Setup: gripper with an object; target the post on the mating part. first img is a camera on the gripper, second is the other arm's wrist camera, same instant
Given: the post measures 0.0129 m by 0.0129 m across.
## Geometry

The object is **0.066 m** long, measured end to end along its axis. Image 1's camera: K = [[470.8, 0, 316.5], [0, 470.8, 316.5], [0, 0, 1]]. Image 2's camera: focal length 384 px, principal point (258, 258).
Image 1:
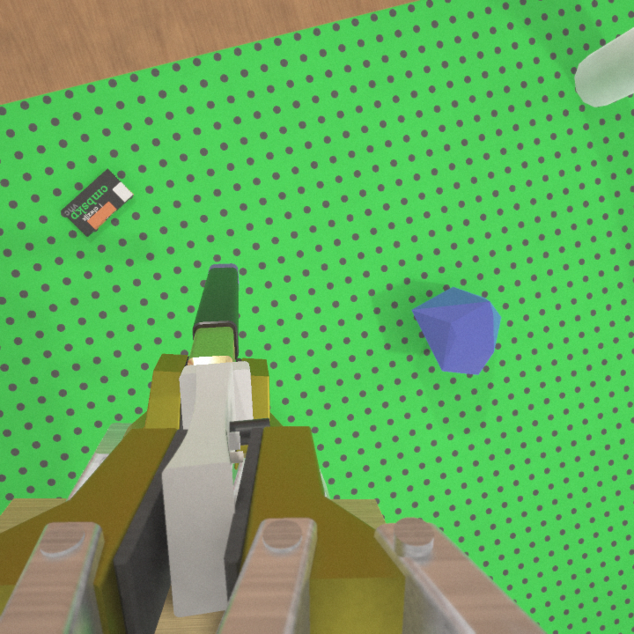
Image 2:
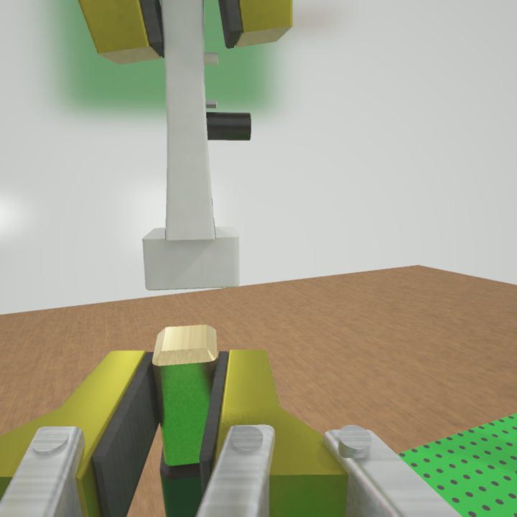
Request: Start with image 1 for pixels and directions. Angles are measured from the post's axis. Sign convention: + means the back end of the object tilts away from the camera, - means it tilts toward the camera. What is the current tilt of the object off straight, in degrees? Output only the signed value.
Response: -10

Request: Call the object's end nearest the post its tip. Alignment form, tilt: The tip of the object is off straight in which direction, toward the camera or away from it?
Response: The tip is off straight by 10° away from the camera.

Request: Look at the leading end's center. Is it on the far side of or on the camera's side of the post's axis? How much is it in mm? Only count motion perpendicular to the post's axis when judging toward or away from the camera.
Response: camera's side, 2 mm

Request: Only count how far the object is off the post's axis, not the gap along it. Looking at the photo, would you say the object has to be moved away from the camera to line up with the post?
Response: Yes

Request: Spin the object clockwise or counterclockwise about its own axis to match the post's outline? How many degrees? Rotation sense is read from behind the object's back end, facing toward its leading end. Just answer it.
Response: 0°

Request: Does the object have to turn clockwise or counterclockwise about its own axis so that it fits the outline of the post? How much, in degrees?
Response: 0°
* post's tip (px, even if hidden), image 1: (211, 379)
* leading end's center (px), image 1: (218, 394)
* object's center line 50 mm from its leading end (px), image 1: (208, 483)
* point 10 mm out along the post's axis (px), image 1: (209, 395)
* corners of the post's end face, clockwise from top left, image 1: (193, 366), (225, 364), (227, 392), (196, 394)
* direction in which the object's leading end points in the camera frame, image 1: [-0.17, -0.13, 0.98]
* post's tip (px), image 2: (185, 337)
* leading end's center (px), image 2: (194, 277)
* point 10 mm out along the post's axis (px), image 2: (181, 294)
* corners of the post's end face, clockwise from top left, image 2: (165, 327), (207, 324), (207, 347), (160, 351)
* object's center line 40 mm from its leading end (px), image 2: (186, 64)
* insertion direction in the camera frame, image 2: [0.00, 0.93, 0.36]
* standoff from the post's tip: 13 mm
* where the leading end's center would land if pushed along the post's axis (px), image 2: (198, 332)
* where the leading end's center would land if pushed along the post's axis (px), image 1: (220, 374)

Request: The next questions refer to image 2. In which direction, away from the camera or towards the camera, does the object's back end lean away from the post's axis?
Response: away
